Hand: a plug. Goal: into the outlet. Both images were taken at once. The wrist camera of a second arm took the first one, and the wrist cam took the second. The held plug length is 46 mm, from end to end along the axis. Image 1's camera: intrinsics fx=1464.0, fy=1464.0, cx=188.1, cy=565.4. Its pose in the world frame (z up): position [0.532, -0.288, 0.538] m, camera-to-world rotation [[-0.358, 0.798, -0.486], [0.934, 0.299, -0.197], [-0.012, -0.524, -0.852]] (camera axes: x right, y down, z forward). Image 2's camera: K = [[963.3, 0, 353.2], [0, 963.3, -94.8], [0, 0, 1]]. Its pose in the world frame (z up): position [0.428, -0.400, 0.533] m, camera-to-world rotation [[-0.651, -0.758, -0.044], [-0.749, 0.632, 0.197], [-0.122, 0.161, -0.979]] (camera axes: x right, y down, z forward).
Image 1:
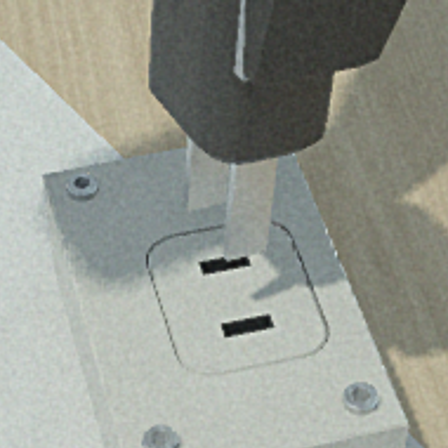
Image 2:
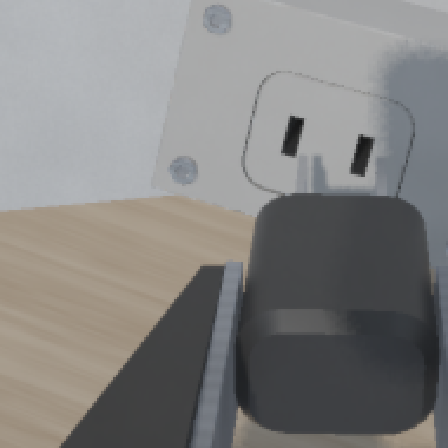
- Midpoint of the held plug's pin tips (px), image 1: [223, 230]
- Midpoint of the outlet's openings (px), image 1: [236, 294]
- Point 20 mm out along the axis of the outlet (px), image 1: [238, 195]
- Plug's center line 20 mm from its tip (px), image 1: [235, 106]
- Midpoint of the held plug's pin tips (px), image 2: [341, 171]
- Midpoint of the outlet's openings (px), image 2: [327, 146]
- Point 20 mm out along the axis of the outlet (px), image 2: [308, 198]
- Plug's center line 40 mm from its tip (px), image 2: [337, 350]
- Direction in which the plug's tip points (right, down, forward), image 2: [0.00, -0.31, 0.95]
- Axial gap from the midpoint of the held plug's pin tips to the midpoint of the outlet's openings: 9.8 mm
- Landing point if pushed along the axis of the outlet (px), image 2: [349, 147]
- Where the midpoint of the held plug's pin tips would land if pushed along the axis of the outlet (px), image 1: [223, 277]

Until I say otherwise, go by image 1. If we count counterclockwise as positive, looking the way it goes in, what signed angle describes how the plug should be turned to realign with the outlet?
-11.6°

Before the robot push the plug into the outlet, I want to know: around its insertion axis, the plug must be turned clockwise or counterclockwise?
Clockwise

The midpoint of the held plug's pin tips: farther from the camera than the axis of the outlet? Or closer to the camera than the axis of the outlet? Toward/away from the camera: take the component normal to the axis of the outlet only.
Farther

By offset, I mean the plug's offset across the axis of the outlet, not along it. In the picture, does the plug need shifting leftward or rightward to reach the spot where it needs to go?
It needs shifting rightward.

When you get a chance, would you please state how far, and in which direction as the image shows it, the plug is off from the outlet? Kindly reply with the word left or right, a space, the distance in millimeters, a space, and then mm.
left 2.0 mm

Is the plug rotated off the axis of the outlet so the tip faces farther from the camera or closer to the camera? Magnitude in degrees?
Closer, 10.1 degrees

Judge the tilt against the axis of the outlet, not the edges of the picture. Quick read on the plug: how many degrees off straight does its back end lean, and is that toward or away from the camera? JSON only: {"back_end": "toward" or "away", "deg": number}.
{"back_end": "away", "deg": 10.1}
